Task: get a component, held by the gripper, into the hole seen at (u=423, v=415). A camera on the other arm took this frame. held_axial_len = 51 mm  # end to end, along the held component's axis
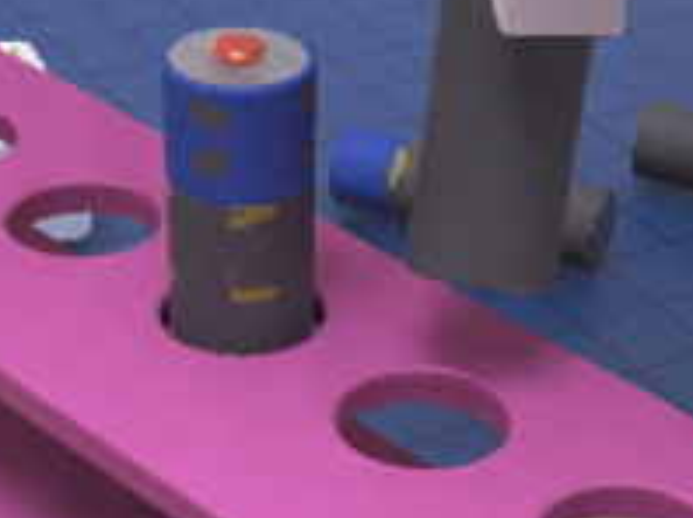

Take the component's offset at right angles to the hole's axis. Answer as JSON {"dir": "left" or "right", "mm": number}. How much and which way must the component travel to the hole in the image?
{"dir": "left", "mm": 4.5}
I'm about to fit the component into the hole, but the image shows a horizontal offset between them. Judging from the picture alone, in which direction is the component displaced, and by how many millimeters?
Right, 4.5 mm.
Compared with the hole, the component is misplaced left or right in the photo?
Right
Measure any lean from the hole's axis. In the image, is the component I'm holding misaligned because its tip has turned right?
No
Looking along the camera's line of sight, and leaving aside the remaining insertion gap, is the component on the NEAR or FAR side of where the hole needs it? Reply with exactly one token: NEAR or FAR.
FAR
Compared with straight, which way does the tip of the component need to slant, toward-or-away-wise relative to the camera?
Away from the camera
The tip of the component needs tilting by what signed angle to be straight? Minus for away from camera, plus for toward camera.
-21°
